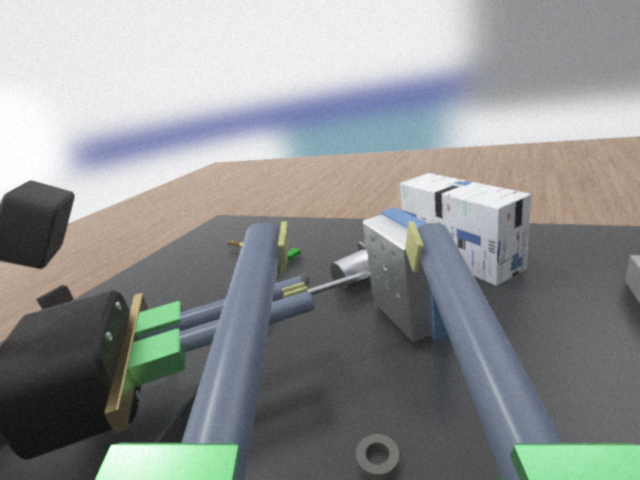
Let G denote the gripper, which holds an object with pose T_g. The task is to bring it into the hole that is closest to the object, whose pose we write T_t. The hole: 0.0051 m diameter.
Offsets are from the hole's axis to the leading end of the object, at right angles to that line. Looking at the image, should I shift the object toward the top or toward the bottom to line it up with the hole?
Shift it toward the top of the image.
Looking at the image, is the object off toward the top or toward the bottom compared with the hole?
It's off toward the bottom of the image.
